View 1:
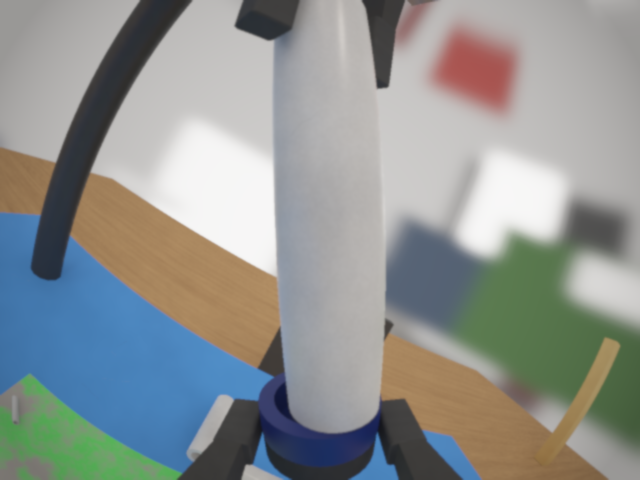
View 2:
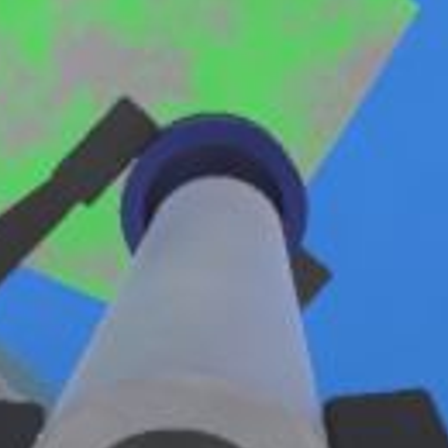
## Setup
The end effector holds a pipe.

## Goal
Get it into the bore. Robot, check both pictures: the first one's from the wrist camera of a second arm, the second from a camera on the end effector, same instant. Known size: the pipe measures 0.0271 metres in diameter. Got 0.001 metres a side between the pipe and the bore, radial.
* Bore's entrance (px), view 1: [319, 396]
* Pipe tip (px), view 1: [334, 402]
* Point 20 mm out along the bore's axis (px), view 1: [319, 342]
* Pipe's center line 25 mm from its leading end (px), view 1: [332, 330]
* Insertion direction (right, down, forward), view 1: [0.00, 1.00, 0.07]
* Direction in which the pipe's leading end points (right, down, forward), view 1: [0.04, 1.00, 0.09]
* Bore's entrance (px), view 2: [213, 212]
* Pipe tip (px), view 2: [216, 240]
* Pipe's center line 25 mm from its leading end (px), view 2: [212, 269]
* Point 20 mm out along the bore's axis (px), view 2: [214, 233]
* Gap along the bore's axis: 1 mm
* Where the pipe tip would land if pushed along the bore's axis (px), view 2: [216, 239]
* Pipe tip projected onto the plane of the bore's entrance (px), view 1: [334, 403]
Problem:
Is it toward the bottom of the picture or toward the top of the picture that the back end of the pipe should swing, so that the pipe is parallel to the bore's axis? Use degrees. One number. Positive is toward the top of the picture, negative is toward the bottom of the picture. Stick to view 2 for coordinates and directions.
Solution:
-1
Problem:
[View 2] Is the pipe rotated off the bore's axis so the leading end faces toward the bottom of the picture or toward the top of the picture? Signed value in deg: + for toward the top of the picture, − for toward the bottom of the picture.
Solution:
-1
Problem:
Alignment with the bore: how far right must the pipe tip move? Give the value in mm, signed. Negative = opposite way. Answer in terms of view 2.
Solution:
-1
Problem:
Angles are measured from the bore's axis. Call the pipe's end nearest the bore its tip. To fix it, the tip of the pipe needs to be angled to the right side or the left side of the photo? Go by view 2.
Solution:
It needs to be angled to the left side.
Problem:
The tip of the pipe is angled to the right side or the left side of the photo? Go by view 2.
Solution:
It is angled to the right side.
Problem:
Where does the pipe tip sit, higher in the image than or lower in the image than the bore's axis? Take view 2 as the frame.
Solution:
Lower
